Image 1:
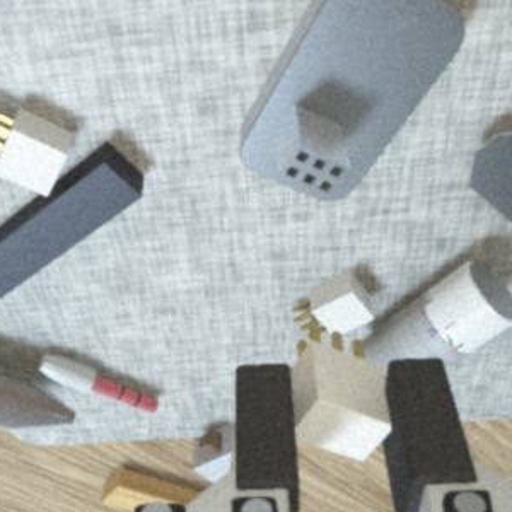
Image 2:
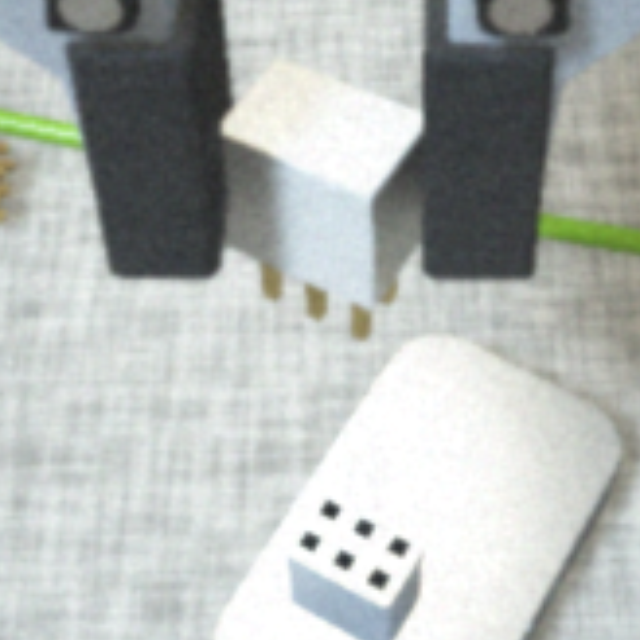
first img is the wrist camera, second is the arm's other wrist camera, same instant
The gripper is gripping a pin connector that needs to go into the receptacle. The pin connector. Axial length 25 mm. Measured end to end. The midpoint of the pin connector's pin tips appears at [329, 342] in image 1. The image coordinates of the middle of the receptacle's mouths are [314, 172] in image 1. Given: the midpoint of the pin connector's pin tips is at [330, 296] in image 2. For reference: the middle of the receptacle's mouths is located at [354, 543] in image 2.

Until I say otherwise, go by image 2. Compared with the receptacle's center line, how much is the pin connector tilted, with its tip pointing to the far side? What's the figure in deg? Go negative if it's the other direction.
-7

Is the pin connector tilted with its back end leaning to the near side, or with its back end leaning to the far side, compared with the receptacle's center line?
far side

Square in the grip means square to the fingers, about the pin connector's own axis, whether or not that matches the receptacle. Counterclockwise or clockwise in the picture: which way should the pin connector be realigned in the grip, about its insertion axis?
counterclockwise

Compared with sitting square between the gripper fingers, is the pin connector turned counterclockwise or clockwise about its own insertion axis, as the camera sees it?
Clockwise

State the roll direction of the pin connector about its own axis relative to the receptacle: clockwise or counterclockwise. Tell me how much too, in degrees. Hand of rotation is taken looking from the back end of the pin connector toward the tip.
counterclockwise, 1 degree

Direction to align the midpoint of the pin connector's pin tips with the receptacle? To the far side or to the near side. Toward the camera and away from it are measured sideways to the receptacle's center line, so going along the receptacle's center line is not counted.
near side

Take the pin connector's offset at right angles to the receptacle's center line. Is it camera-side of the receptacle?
No.
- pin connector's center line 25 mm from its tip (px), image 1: [341, 432]
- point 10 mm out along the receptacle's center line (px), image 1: [317, 196]
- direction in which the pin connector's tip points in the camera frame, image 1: [0.00, -0.69, 0.72]
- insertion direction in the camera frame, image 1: [-0.02, -0.77, 0.63]
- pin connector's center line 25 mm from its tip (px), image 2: [322, 123]
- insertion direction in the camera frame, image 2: [-0.01, 0.56, 0.83]
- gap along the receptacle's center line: 59.8 mm
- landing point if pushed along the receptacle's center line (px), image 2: [339, 535]
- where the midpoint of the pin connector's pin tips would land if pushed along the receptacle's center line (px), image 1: [307, 169]

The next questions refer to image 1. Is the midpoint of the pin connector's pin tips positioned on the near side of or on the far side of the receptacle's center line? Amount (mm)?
near side, 1.4 mm

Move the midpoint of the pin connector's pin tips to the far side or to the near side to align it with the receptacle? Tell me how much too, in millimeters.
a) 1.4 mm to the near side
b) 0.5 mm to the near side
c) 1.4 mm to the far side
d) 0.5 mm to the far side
c
